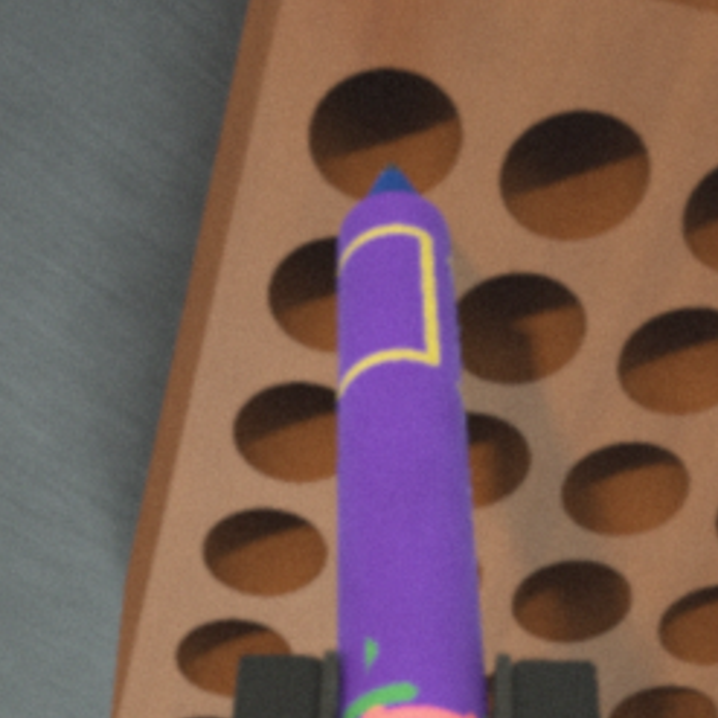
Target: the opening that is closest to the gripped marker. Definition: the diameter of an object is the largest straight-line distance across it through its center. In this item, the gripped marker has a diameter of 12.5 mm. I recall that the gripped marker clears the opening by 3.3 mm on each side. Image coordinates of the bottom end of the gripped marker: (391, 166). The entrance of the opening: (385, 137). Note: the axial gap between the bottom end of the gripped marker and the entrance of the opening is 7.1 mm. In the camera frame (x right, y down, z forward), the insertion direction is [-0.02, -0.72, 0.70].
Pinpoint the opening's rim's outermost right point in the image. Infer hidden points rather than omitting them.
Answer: (463, 133)
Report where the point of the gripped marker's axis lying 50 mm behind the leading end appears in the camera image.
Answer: (401, 421)
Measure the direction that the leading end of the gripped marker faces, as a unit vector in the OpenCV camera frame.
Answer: [-0.01, -0.68, 0.73]
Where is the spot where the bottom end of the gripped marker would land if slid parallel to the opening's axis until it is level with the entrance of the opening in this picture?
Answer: (389, 134)
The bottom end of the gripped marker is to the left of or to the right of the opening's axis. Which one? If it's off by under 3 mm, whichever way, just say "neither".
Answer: neither
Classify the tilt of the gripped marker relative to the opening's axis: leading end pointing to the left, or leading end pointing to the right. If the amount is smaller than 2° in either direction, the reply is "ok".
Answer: ok
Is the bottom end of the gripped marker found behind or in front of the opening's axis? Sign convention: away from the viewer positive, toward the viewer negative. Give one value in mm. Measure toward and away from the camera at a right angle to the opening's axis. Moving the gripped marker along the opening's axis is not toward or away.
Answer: -0.4
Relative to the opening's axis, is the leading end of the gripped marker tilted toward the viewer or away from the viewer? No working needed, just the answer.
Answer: Away
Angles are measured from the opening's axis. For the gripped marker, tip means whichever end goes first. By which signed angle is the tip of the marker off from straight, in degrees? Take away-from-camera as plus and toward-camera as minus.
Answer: +3°
